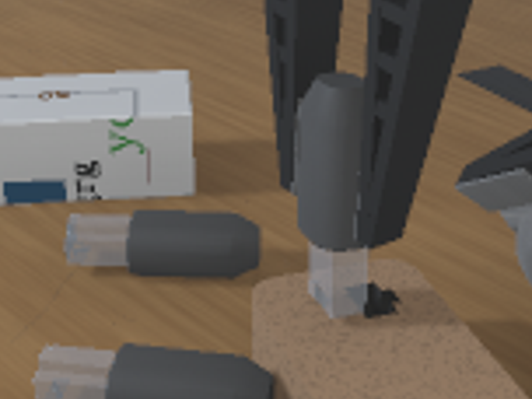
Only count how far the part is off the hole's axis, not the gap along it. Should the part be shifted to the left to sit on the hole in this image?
No

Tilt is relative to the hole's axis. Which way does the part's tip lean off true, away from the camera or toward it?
Toward

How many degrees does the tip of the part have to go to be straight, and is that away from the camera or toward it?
4°, away from the camera

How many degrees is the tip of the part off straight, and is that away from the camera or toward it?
4°, toward the camera

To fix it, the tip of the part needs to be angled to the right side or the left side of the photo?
It needs to be angled to the left side.

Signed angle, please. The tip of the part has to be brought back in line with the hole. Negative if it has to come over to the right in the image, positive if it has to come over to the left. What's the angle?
2°

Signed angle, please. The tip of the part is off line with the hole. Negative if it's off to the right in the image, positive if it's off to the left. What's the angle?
-2°

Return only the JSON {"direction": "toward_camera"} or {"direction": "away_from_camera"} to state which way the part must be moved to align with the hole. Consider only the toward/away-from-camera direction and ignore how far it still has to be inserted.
{"direction": "away_from_camera"}

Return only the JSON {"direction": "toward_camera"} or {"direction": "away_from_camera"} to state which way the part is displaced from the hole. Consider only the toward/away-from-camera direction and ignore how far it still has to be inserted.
{"direction": "toward_camera"}
